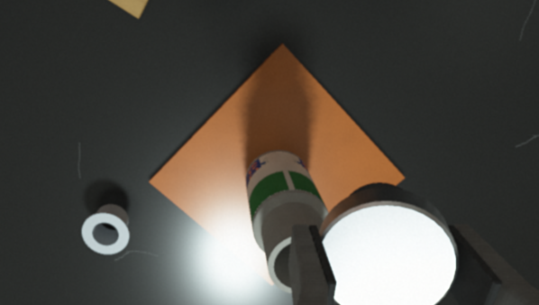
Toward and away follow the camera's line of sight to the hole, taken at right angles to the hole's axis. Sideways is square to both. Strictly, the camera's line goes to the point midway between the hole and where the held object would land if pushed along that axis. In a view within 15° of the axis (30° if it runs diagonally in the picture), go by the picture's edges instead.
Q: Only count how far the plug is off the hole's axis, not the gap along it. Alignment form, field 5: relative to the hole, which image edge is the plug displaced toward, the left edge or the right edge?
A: Right edge

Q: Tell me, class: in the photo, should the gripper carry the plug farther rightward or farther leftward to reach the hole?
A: It should carry it farther leftward.

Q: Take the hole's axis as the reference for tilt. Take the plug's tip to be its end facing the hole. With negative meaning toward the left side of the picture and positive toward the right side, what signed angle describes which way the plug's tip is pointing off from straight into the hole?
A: +13°

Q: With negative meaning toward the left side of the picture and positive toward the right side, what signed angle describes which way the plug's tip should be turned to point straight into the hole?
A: -13°

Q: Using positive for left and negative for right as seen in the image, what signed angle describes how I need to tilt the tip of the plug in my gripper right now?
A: 13°

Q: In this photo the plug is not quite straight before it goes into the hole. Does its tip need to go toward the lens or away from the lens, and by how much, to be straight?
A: Toward the lens, 9°

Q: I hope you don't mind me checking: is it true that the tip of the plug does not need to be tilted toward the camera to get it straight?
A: No

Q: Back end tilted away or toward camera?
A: toward

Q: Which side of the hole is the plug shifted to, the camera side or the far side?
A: The camera side, 35.5 mm.

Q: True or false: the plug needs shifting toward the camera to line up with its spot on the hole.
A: False
